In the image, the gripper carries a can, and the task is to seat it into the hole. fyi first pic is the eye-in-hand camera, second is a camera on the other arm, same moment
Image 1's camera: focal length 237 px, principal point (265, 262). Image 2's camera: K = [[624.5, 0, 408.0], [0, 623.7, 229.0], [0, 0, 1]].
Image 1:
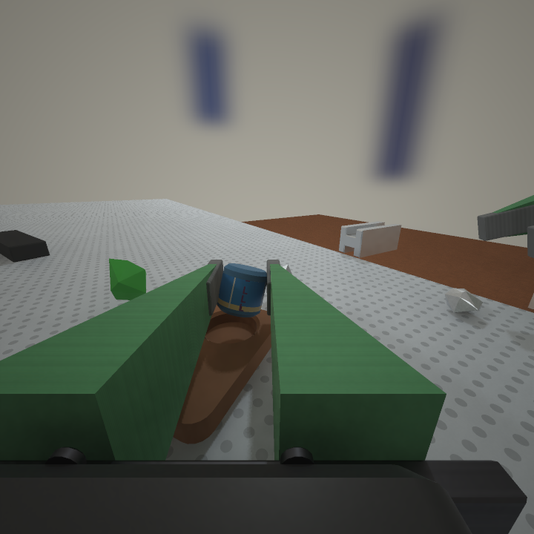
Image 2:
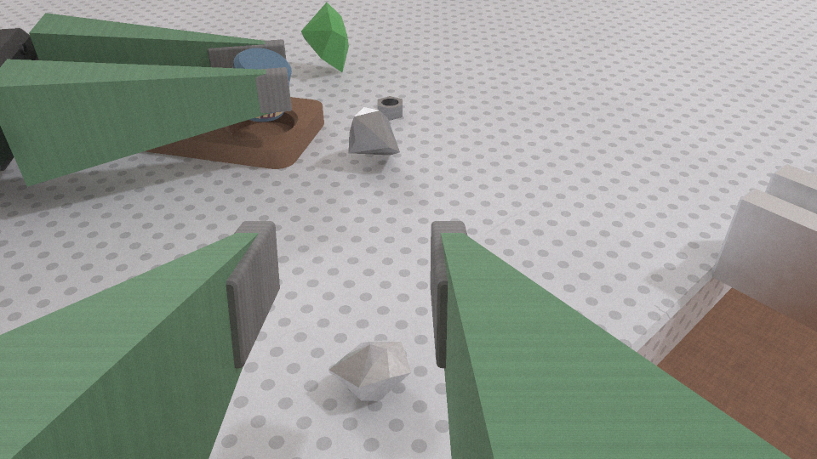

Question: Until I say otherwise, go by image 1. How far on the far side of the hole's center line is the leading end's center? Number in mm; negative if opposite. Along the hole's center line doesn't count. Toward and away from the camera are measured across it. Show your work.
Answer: Image 1: leading end at (237, 310), hole at (230, 324)
Image 2: leading end at (257, 107), hole at (261, 121)
Let g be the gap along the axis, d the offset away from image 1's camera, and s the offset to the right in image 1
s ≈ 4.8 mm
In image 1 it looks 7.1 mm out along the axis: 0.84 g + 0.55 d - 0.01 s = 7.1
In image 2 it looks -1.0 mm across the axis (right is positive): 1.0 d + 0.09 s = -1.0
Solving: g = 9.4 mm, d = -1.4 mm
=> -1.4
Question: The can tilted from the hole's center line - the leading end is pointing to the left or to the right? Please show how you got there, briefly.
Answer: Leading end at (237, 310)
20 mm back along its center line: (245, 276)
If it were straight, that would be at (236, 277)
The difference has a component of 9.4 px to the right
At about 1.84 px/mm, that's 9.4 / 1.84 = 5.1 mm
Its top leans asin(5.1 / 20) = 15° that way, so its leading end points to the left
=> Left
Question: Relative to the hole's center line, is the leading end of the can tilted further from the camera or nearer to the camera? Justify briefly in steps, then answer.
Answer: Leading end at (237, 310)
20 mm back along its center line: (245, 276)
If it were straight, that would be at (236, 277)
The difference has a component of 2.9 px further from the camera
At about 0.7 px/mm, that's 2.9 / 0.7 = 4.1 mm
Its top leans asin(4.1 / 20) = 12° that way, so its leading end points nearer to the camera
=> Nearer
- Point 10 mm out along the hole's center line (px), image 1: (229, 309)
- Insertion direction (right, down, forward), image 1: [0.00, 0.94, 0.33]
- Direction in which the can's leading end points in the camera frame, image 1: [-0.22, 0.97, 0.08]
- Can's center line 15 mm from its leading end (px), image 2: (260, 80)
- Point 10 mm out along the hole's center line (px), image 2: (258, 101)
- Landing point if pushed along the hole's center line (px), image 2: (260, 125)
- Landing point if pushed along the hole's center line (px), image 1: (238, 325)
